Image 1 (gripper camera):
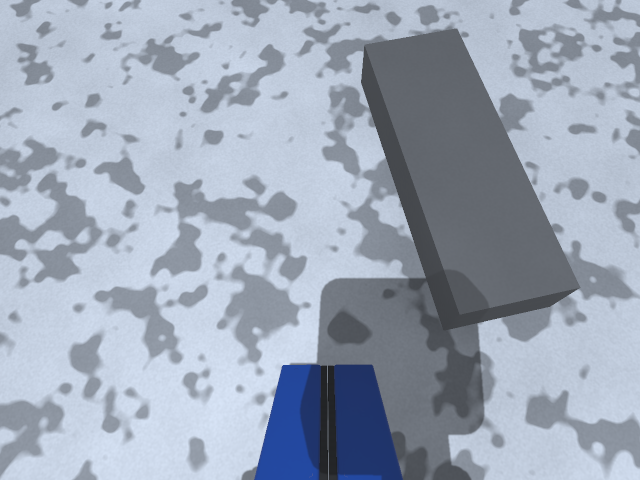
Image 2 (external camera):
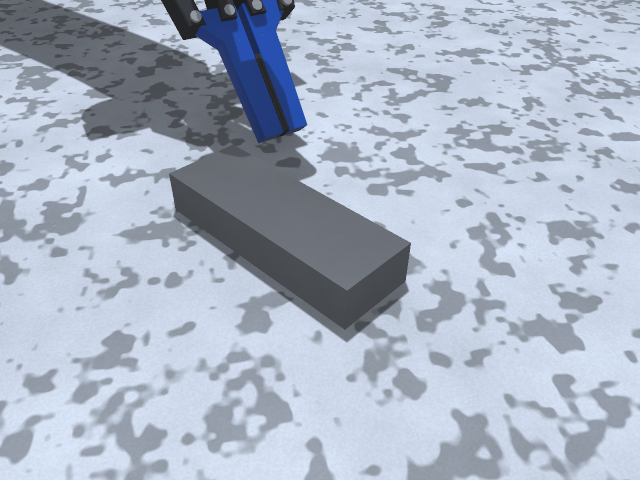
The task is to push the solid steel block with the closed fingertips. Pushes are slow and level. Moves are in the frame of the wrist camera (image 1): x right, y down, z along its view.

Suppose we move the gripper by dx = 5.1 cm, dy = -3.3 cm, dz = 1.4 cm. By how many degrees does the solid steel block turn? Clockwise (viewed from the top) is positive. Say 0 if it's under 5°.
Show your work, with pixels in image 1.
The push goes from (327, 382) to (516, 243).
In image 1, it goes mostly right.
The center of mass is at (450, 166). Projected to the push's height, it's at (448, 171).
The push's line passes below the center of mass.
Pushing right, below the center of mass, turns it counterclockwise.
Answer: -37

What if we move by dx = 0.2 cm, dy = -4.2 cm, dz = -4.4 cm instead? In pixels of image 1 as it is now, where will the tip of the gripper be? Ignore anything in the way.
(346, 184)

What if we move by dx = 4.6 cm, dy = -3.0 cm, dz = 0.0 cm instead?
(522, 256)
